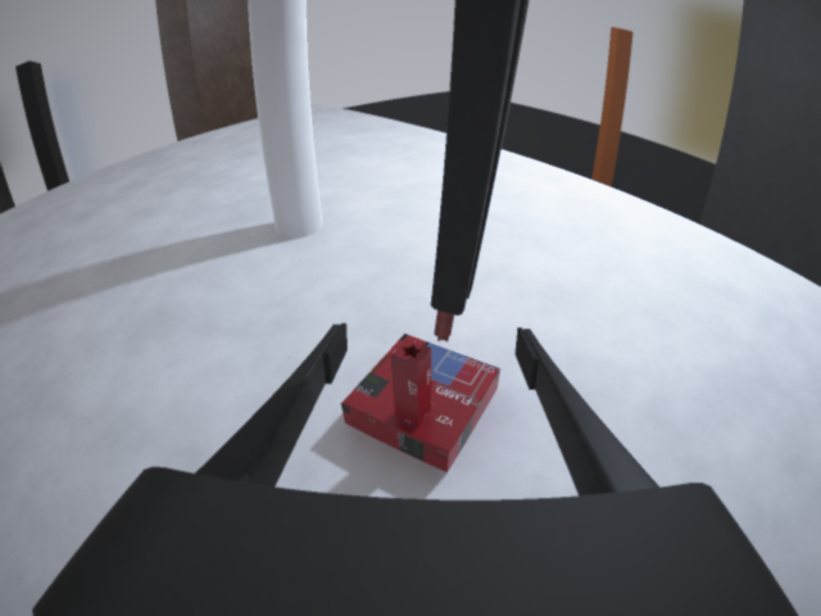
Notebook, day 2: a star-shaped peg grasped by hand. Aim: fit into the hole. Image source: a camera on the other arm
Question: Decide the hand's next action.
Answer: Tilt the star-shaped peg's back end 5.5° left, pivoting on its tip. Roll it 11.6° clockwise, as seen from its back end. Move the star-shaped peg 13.6 mm left and 8.8 mm towards the camera. Then guide it straight in.
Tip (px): (442, 336)
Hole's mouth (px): (411, 350)
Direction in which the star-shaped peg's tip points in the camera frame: [-0.08, 0.78, 0.62]
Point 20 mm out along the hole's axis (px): (410, 314)
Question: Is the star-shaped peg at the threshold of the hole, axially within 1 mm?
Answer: Yes
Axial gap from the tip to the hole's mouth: 0.5 mm
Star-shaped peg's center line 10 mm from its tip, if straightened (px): (443, 319)
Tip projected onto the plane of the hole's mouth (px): (442, 337)
